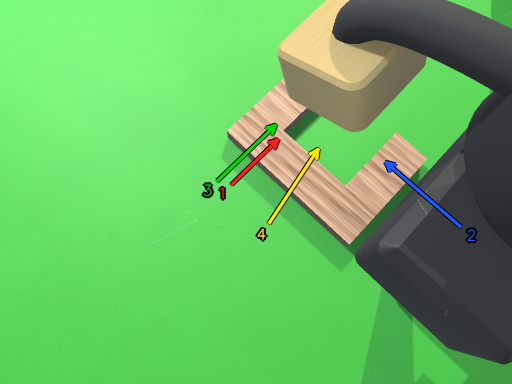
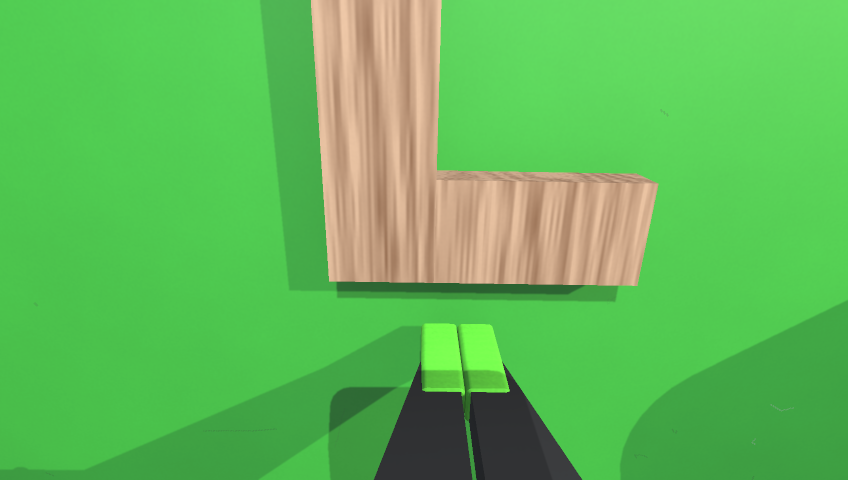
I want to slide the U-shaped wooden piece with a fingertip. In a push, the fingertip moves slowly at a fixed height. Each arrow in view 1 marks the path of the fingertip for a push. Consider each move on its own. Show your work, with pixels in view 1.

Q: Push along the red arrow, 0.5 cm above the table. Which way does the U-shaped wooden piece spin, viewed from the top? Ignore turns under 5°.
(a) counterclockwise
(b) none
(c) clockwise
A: Center of mass: (318, 154)
Path: (232, 184) to (277, 139)
Looking along the push, its line passes 2.5 cm left of the center of mass.
Pushing on the left turns it clockwise.
Answer: c

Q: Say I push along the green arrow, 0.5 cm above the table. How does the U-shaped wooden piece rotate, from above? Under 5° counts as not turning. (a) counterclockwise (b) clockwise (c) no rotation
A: Center of mass: (318, 154)
Path: (217, 180) to (275, 125)
Looking along the push, its line passes 3.3 cm left of the center of mass.
Pushing on the left turns it clockwise.
Answer: b
